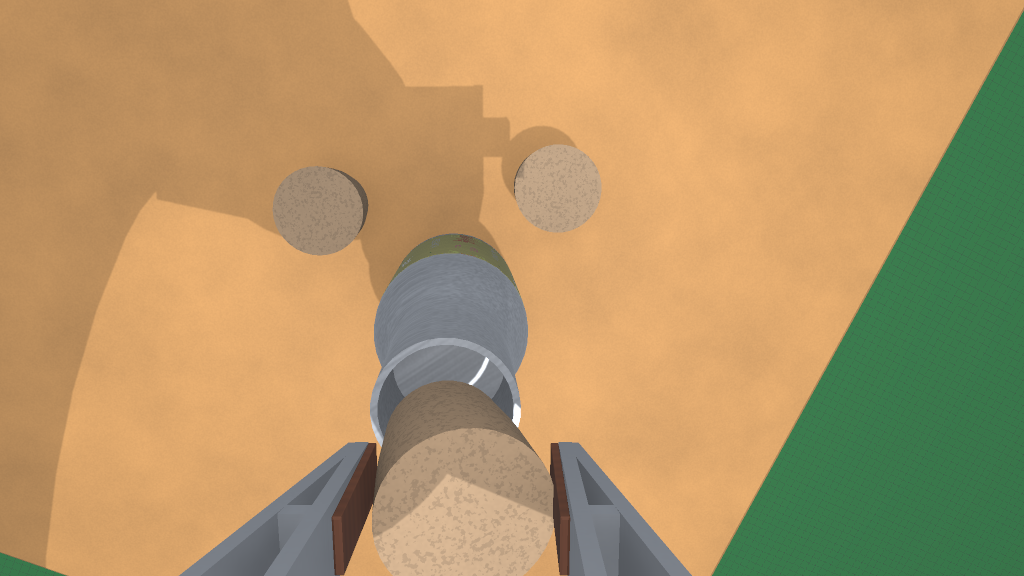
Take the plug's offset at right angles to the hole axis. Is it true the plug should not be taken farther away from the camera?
Yes

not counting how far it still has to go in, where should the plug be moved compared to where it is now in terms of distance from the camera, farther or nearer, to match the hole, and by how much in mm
nearer, 3.6 mm

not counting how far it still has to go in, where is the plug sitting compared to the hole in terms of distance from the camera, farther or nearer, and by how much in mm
farther, 3.6 mm

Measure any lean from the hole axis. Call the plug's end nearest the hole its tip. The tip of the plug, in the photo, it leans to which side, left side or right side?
left

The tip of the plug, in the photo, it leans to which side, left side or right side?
left

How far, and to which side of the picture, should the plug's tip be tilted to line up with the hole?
7.4° to the right
